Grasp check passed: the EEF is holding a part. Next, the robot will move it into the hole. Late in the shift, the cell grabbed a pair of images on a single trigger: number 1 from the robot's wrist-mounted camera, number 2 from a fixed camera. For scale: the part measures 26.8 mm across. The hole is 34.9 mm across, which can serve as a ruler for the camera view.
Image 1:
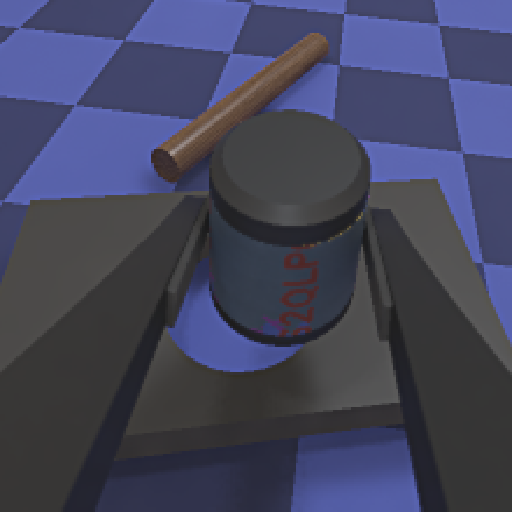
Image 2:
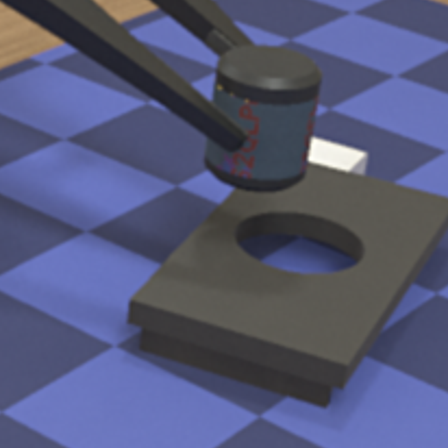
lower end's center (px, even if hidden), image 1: (282, 283)
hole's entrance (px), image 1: (244, 291)
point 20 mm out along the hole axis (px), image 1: (247, 223)
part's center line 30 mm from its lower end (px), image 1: (291, 158)
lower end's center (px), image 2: (253, 173)
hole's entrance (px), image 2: (299, 241)
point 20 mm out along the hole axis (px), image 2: (311, 173)
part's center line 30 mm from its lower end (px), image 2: (270, 65)
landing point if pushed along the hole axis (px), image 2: (243, 236)
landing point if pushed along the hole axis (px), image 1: (276, 349)
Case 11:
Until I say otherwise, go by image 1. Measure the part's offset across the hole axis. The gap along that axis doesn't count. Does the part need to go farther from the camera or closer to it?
Farther from the camera, by 12.8 mm.
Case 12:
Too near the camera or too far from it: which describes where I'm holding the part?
Too near the camera.
